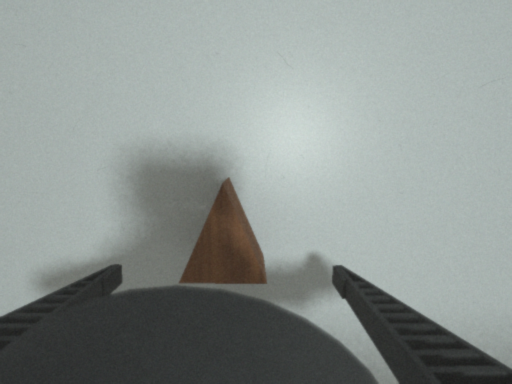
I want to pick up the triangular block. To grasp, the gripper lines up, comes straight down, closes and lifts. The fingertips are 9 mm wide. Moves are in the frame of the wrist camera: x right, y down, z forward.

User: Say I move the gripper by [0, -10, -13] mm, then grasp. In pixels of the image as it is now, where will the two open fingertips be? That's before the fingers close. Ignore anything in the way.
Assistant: [107, 257] and [340, 258]

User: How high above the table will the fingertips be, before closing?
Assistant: 42 mm

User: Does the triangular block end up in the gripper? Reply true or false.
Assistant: false

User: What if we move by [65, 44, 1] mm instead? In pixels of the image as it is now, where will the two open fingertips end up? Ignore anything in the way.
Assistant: [265, 368] and [471, 367]

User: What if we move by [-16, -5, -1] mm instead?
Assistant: [85, 262] and [298, 263]

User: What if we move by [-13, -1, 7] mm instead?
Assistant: [102, 266] and [301, 267]
